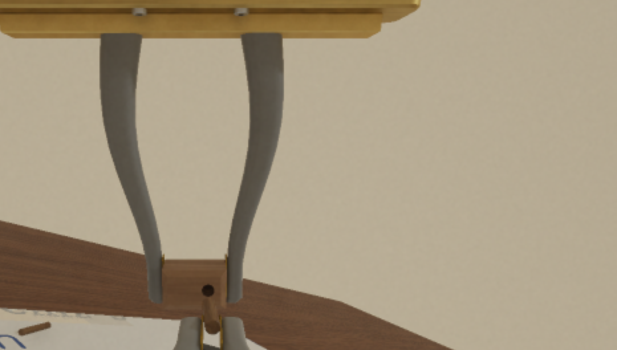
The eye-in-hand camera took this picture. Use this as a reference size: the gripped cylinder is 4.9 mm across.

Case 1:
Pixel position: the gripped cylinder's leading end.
[208, 303]

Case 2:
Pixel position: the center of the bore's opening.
[208, 290]

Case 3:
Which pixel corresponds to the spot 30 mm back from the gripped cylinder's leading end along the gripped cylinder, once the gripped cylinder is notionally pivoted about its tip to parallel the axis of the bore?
[209, 334]

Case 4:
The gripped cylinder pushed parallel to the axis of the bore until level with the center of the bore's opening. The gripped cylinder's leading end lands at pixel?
[208, 290]

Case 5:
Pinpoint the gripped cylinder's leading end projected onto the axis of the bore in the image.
[208, 303]

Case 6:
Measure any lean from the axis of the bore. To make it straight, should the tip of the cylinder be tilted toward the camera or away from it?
The tip should be tilted 5° toward the camera.

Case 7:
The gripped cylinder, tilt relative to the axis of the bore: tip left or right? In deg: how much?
Left, 2 degrees

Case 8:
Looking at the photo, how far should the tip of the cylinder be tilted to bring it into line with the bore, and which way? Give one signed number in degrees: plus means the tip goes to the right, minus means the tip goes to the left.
2°
